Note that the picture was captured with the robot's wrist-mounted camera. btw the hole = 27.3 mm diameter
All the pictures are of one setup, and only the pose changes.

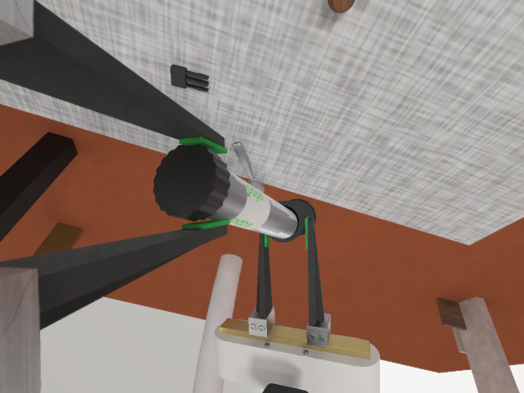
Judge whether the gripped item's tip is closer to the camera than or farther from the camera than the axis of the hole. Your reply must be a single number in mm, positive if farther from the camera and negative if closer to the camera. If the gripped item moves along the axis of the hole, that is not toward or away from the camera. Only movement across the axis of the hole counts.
-1.4

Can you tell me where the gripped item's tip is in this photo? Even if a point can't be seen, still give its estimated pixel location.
[283, 223]

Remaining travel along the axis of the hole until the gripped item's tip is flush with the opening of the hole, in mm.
Hard to tell from this far: probably 0 to 19 mm. A closer look would help.

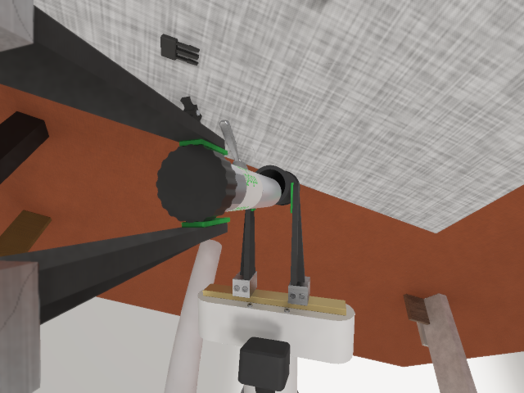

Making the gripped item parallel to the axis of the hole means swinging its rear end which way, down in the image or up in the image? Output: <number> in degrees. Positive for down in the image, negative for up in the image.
0

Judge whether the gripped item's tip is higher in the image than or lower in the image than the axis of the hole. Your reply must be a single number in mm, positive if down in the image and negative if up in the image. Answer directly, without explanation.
6.5

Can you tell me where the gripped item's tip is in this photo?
[267, 192]

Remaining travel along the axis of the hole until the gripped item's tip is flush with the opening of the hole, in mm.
Hard to tell when looking along the axis: probably 0 to 23 mm. A side view would settle it.

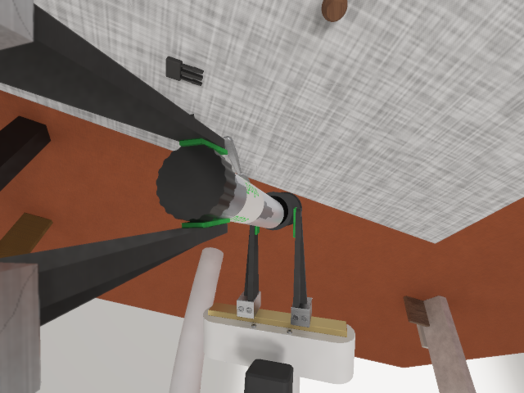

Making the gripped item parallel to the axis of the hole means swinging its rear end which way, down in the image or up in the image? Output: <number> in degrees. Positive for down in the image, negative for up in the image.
9

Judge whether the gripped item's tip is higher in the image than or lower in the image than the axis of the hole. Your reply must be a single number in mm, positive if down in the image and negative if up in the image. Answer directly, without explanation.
1.5

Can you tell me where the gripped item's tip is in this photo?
[269, 213]

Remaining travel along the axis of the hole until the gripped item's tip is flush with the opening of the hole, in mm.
Hard to tell when looking along the axis: probably 8 to 33 mm. A side view would settle it.

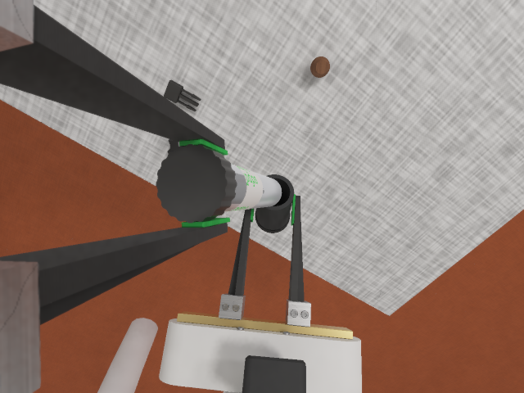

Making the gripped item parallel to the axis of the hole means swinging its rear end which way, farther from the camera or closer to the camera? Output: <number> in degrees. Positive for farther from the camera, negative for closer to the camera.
24

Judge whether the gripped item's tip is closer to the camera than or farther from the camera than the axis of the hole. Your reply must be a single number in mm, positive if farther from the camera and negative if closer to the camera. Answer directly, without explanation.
-5.4

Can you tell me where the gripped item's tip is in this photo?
[267, 192]

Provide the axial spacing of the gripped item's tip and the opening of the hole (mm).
9.7

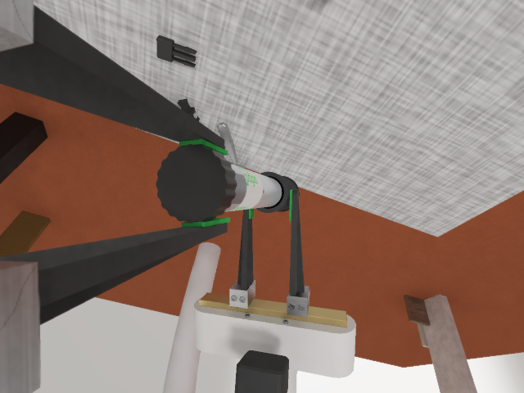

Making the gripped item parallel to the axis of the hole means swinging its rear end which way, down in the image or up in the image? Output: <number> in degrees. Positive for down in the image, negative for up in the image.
0

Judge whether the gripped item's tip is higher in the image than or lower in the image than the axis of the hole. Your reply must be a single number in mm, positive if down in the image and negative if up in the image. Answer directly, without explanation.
0.0

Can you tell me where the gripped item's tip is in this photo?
[267, 192]

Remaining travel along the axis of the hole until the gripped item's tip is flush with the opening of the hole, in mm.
Hard to tell when looking along the axis: probably 0 to 14 mm. A side view would settle it.

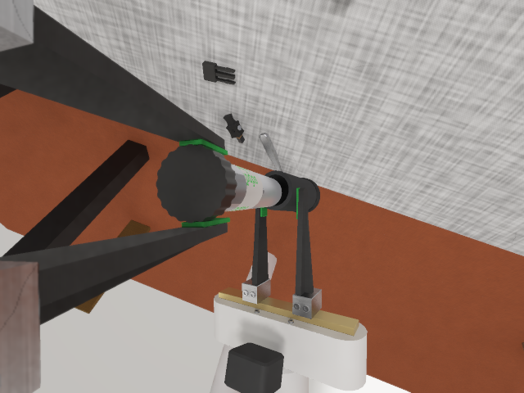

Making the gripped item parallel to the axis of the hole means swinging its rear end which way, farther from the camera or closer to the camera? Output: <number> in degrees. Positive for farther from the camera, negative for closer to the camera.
17

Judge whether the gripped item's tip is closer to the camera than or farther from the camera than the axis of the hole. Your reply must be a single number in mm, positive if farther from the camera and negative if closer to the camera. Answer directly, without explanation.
0.1

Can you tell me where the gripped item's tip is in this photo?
[267, 192]

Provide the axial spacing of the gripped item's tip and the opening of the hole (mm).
10.1

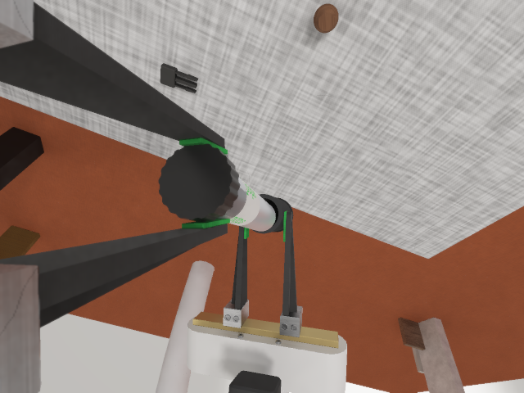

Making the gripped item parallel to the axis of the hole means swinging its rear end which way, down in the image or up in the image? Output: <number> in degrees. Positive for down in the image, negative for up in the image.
6

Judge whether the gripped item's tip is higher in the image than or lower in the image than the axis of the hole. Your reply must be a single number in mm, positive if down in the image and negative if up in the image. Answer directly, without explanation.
2.8

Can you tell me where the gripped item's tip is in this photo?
[261, 216]

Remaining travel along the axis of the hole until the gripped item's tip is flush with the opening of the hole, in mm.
Hard to tell when looking along the axis: probably 1 to 25 mm. A side view would settle it.

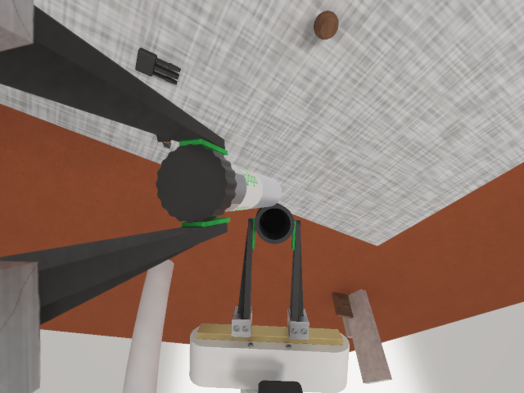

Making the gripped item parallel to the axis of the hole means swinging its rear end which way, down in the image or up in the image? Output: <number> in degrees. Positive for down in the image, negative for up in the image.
-1

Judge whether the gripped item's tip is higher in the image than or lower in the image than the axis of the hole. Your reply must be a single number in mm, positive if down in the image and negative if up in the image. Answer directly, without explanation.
-27.0

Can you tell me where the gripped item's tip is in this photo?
[267, 192]

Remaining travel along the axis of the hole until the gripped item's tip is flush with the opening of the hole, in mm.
Hard to tell when looking along the axis: probably 0 to 25 mm. A side view would settle it.
